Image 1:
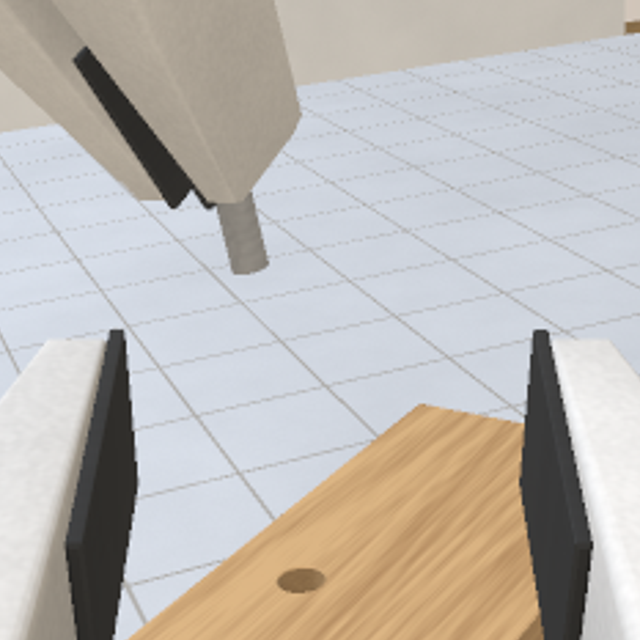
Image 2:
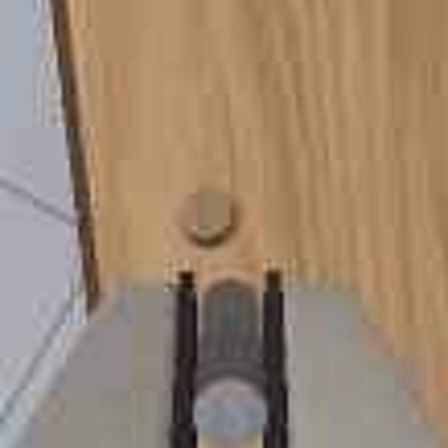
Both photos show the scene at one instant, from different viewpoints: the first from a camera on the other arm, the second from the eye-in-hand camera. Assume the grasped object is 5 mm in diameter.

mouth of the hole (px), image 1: (301, 579)
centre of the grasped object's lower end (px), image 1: (250, 267)
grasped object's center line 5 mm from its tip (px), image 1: (242, 232)
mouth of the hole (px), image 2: (210, 218)
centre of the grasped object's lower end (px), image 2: (230, 307)
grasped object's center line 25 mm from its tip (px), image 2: (230, 402)
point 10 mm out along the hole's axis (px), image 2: (219, 231)
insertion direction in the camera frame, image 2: [-0.11, -0.08, 0.99]
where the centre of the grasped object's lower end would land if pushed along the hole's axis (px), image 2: (184, 230)
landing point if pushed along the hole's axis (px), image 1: (280, 577)
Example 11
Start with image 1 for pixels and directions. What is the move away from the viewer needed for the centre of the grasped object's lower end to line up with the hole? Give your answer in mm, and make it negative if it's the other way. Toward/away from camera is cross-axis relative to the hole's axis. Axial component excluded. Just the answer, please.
-1.0
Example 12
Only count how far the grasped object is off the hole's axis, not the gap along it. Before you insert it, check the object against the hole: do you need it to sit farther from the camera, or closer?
Closer
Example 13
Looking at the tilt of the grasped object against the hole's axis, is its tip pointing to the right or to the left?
right
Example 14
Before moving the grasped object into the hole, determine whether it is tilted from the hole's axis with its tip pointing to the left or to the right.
right
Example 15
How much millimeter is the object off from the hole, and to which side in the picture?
3.0 mm to the left
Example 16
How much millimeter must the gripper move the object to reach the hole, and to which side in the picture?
3.0 mm to the right
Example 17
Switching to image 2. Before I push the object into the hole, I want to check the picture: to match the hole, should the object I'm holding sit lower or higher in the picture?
higher
